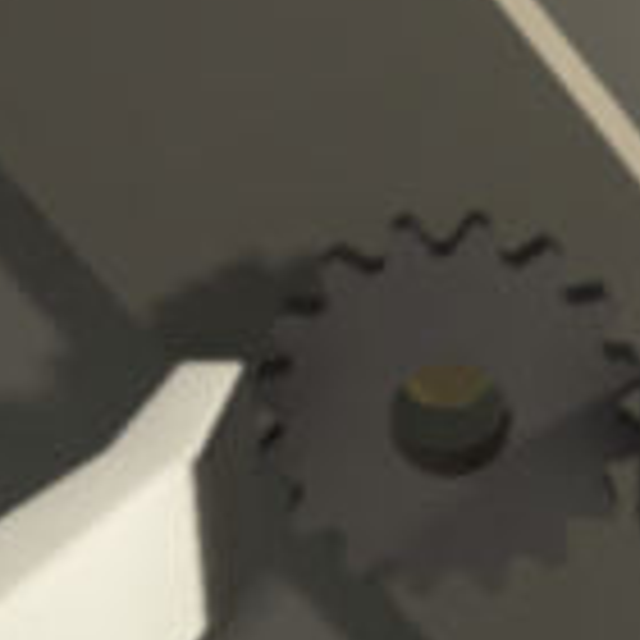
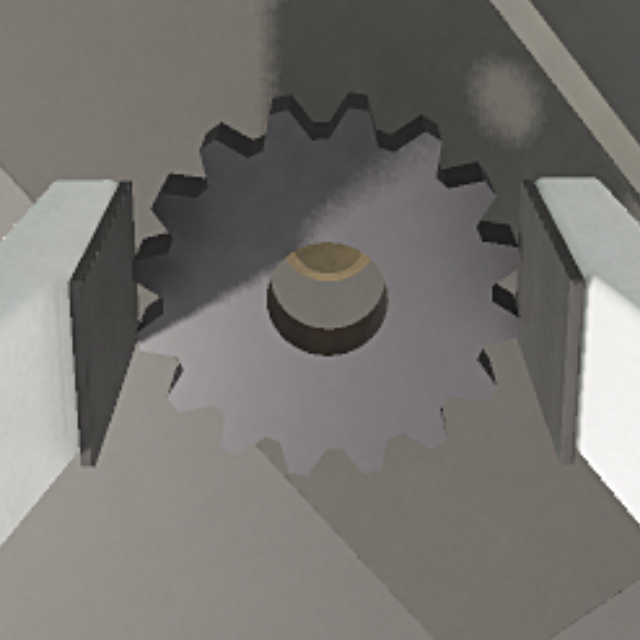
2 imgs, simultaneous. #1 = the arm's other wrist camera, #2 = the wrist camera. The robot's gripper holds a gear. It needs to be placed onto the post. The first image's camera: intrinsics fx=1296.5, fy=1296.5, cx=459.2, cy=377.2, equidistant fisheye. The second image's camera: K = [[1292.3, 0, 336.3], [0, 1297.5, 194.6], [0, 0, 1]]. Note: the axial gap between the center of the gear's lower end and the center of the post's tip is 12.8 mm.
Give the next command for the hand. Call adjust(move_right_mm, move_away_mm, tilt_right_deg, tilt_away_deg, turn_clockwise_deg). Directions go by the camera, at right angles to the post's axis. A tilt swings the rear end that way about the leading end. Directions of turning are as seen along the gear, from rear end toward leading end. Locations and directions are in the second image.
adjust(0.0, -0.1, 0, 0, 0)
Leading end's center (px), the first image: (448, 396)
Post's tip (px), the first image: (447, 364)
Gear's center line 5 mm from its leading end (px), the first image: (449, 411)
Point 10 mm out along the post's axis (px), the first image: (448, 389)
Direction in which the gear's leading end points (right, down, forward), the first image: [-0.02, -0.32, 0.95]
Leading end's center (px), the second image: (328, 275)
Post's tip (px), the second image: (328, 238)
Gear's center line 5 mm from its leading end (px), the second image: (327, 290)
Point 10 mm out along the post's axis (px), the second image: (328, 266)
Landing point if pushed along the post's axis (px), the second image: (328, 239)
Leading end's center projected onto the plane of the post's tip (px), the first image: (447, 363)
